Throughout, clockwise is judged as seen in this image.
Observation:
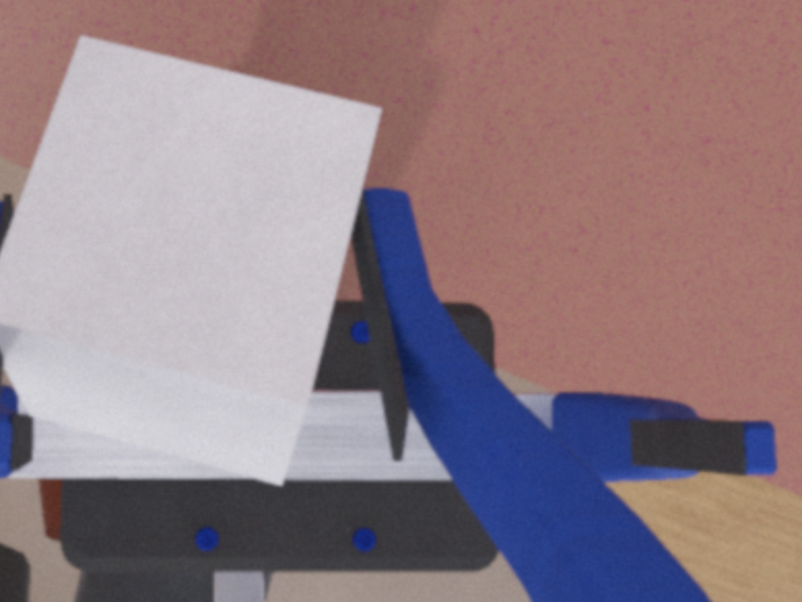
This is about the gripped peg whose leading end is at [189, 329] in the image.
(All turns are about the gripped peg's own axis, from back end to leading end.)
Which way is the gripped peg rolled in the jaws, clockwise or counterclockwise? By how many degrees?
Clockwise, 18°

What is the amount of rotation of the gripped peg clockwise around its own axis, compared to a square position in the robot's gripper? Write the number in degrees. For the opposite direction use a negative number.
18
